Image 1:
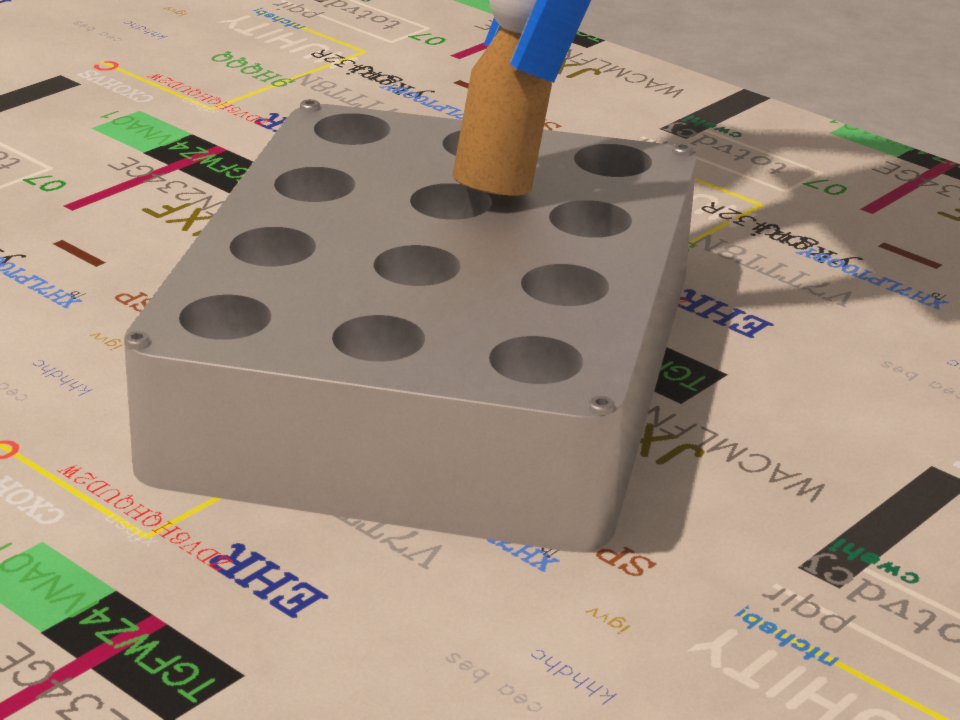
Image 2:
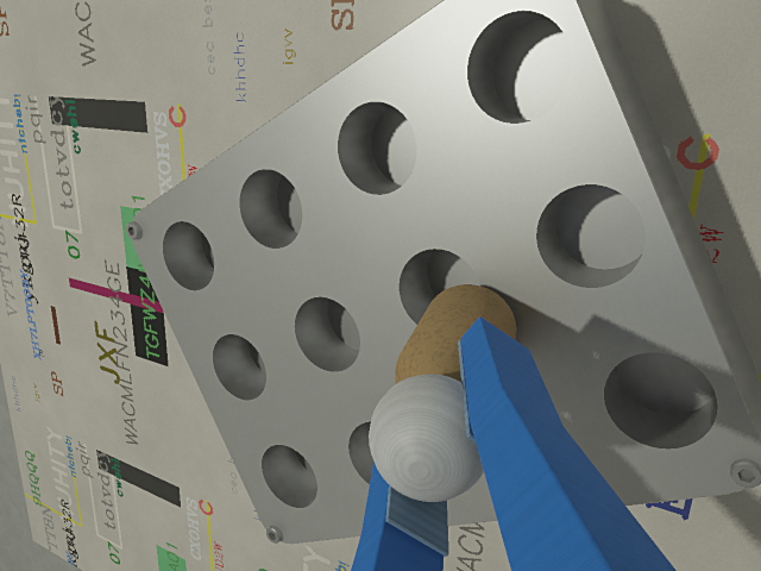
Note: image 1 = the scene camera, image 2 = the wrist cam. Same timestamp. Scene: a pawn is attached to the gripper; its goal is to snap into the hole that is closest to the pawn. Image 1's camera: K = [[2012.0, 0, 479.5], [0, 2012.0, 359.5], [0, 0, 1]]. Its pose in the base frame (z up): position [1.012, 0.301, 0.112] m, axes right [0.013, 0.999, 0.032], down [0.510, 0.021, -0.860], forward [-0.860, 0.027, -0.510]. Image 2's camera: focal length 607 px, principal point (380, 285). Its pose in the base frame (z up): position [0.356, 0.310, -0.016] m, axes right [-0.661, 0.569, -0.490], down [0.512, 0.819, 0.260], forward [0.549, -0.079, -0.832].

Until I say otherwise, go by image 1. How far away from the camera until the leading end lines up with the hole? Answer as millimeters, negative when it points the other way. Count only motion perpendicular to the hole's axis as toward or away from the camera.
-4.2
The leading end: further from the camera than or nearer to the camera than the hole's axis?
Further
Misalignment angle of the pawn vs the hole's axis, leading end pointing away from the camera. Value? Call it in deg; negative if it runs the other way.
-11.9
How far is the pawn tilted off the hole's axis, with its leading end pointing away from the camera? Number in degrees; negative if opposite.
-11.9
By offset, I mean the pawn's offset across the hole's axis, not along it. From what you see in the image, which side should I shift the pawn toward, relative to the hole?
The left
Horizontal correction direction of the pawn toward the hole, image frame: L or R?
L
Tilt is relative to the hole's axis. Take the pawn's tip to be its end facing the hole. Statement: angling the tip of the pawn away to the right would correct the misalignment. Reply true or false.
true
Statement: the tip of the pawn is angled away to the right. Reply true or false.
false
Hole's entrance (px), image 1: (451, 201)
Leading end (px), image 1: (491, 183)
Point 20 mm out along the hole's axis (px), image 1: (452, 143)
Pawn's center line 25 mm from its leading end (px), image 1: (506, 106)
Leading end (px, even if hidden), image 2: (469, 328)
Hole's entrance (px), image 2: (438, 293)
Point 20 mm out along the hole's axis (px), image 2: (407, 313)
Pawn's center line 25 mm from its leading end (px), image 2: (456, 363)
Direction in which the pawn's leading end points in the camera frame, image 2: [0.26, -0.27, 0.93]
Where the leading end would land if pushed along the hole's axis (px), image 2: (475, 323)
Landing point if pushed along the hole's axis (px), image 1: (491, 196)
